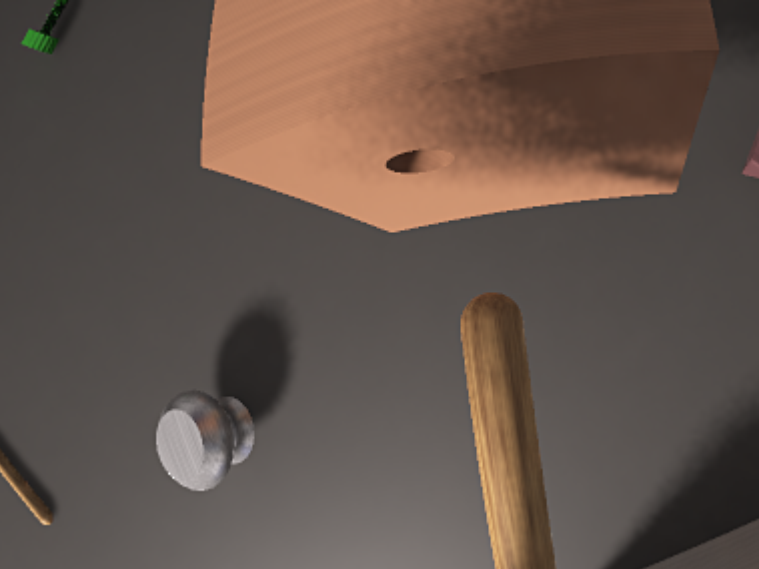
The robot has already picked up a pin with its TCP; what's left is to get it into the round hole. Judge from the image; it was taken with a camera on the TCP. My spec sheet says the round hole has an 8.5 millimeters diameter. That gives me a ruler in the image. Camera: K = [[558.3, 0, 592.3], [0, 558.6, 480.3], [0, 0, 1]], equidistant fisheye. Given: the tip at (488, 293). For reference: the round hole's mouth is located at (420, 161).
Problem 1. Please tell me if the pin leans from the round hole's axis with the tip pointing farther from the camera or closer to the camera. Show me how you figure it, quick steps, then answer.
Tip at (488, 293)
30 mm back along its center line: (522, 543)
If it were straight, that would be at (518, 538)
The difference has a component of 6.7 px closer to the camera
At about 2.75 px/mm, that's 6.7 / 2.75 = 2.4 mm
Its back end leans asin(2.4 / 30) = 5° that way, so its tip points farther from the camera
So: farther

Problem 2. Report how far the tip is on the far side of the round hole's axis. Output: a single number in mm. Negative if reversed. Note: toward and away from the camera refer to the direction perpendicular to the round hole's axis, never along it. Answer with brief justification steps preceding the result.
Tip at (488, 293), round hole at (420, 161)
Gap along the axis ≈ 18.0 mm
Pushed straight in, it lands at (475, 150)
Its miss has a component of 5.3 px closer to the camera
Scale that way ≈ 2.75 px/mm
Offset = 5.3 / 2.75 = 1.9 mm
So: -1.9

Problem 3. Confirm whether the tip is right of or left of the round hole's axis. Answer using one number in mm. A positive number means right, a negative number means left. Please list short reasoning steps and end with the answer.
Tip at (488, 293), round hole at (420, 161)
Gap along the axis ≈ 18.0 mm
Pushed straight in, it lands at (475, 150)
Its miss has a component of 56.3 px right
Scale that way ≈ 8.3 px/mm
Offset = 56.3 / 8.3 = 6.8 mm
So: 6.8

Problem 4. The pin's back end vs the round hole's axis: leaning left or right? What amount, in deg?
0°
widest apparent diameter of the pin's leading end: 28 px
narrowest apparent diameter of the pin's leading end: 5 px
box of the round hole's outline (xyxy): [385, 149, 454, 173]
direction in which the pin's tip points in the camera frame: [-0.12, -0.98, -0.17]
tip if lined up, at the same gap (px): (431, 302)
